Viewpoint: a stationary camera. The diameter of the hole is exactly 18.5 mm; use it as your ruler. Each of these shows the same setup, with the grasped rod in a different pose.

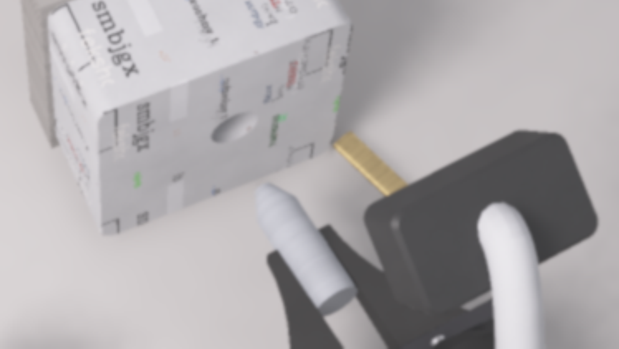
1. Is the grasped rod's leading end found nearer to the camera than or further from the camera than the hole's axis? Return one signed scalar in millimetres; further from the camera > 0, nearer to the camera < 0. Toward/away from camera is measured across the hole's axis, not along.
4.6
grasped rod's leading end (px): (263, 188)
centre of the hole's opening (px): (234, 127)
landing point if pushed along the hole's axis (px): (234, 133)

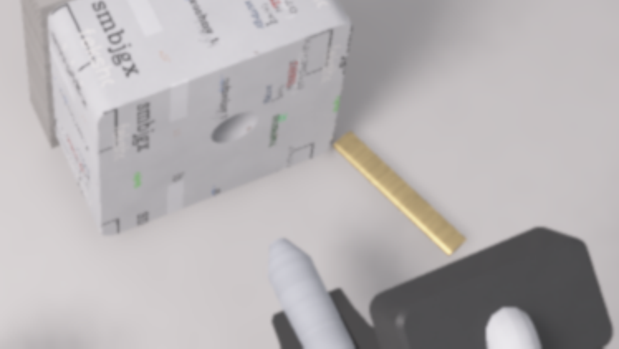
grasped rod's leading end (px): (277, 243)
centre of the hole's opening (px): (234, 127)
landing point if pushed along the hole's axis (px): (221, 134)

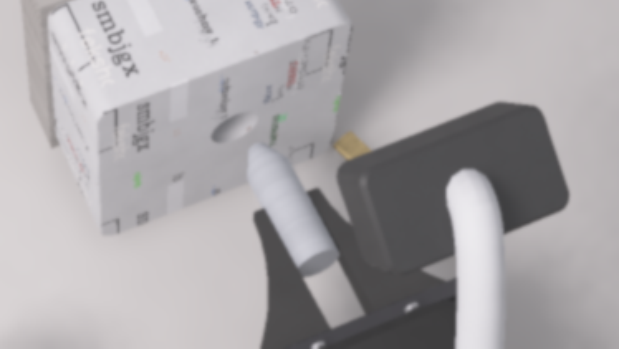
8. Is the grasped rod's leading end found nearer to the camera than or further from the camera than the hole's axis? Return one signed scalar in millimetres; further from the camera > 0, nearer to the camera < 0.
4.1
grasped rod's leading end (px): (256, 148)
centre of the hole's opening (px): (234, 127)
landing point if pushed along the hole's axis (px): (245, 127)

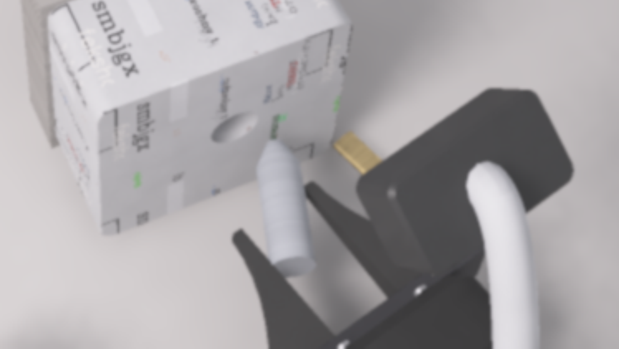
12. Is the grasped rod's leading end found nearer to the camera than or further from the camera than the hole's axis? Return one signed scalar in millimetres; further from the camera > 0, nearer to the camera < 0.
21.7
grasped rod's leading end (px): (274, 144)
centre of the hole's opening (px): (234, 127)
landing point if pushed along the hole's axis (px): (271, 137)

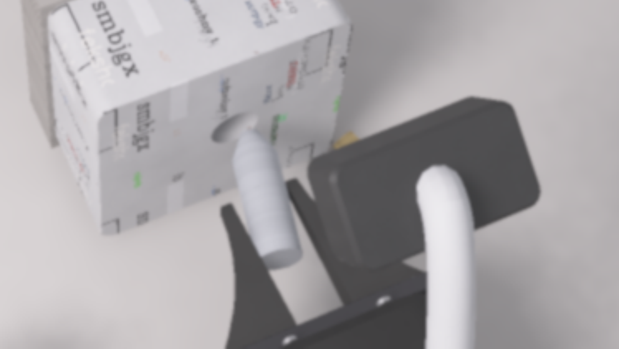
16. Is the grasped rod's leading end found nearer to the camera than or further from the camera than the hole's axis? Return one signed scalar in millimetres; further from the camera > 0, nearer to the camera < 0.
-0.7
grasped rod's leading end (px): (249, 133)
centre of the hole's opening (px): (234, 127)
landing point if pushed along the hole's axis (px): (243, 122)

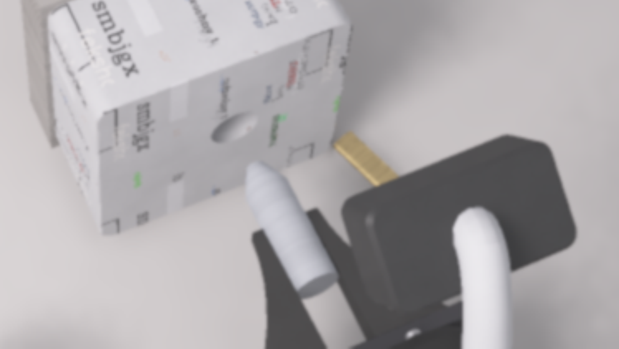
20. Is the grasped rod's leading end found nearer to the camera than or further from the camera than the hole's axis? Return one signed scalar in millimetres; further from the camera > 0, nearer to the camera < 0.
0.0
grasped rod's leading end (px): (254, 166)
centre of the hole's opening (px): (234, 127)
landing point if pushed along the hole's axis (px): (234, 127)

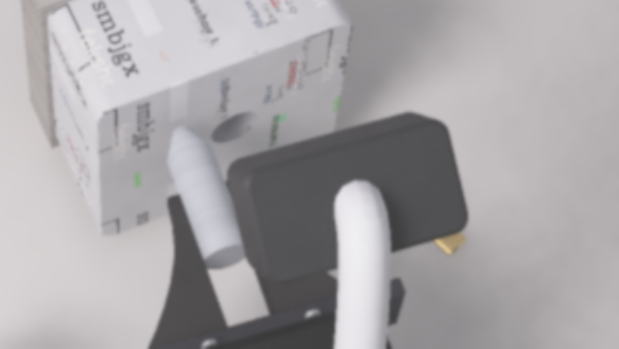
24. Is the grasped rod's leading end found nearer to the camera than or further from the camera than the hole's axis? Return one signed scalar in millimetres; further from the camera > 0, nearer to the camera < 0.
-24.8
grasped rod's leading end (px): (181, 131)
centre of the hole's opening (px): (234, 127)
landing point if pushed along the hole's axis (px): (177, 122)

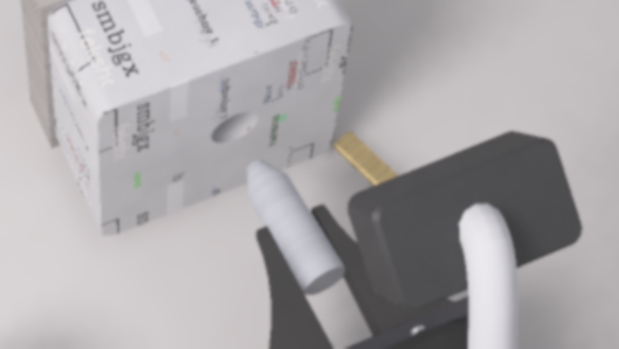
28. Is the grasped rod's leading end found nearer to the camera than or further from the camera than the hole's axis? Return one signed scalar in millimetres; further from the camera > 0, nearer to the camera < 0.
1.7
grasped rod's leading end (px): (255, 165)
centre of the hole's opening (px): (234, 127)
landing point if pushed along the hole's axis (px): (236, 129)
